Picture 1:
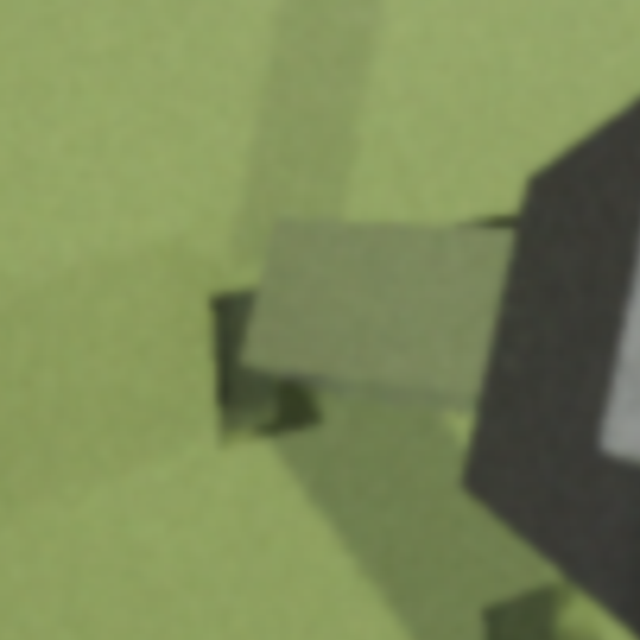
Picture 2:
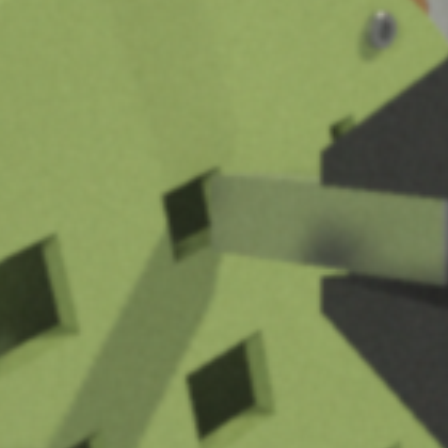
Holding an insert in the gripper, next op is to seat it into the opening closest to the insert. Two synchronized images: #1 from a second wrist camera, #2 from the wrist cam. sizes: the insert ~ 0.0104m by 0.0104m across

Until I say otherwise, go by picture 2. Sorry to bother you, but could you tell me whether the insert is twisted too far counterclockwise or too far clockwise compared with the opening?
Clockwise
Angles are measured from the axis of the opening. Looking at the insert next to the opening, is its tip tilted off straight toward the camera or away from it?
Its tip is tilted off away from the camera.
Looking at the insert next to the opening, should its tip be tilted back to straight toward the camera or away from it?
Its tip should be tilted back toward the camera.
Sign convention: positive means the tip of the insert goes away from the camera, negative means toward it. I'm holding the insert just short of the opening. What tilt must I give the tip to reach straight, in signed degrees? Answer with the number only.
-7
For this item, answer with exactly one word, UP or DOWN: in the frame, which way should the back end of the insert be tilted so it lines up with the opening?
DOWN
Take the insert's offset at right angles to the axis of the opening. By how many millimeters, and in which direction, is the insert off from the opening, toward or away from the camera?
3.0 mm away from the camera
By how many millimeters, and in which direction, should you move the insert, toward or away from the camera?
3.0 mm toward the camera
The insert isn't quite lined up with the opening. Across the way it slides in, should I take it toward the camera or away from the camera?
toward
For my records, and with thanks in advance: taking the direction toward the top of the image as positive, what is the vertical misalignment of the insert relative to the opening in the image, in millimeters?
+2.3 mm
